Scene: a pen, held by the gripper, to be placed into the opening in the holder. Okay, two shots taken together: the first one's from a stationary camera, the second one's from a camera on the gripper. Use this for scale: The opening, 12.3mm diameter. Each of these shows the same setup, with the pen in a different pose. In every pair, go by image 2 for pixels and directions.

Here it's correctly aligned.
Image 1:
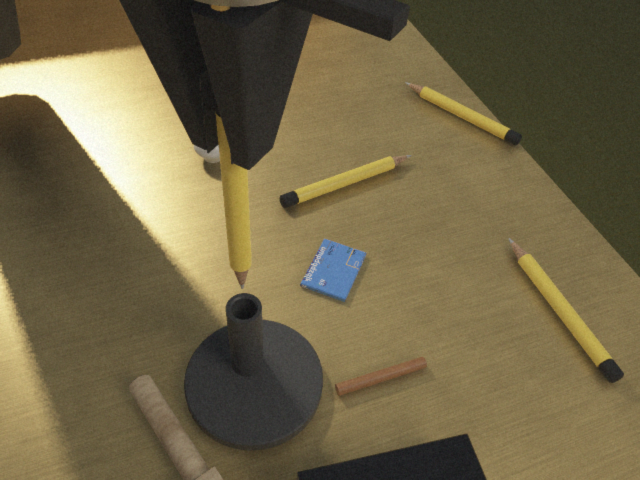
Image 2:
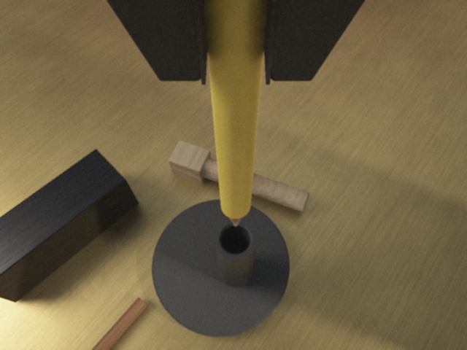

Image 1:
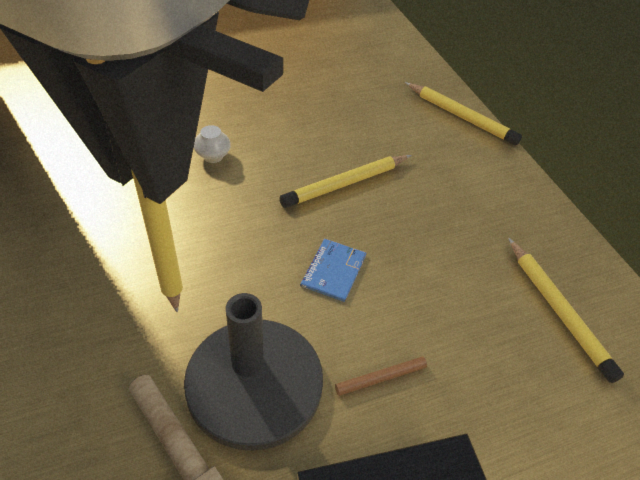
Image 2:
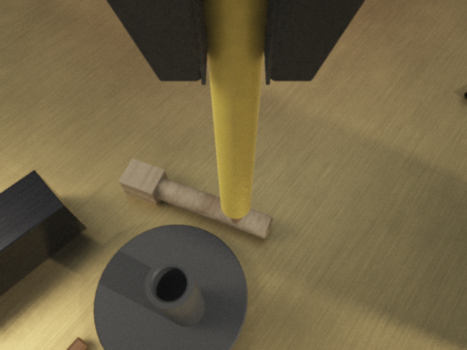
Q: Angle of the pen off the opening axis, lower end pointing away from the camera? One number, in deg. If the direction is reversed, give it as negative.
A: 0
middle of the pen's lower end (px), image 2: (235, 225)
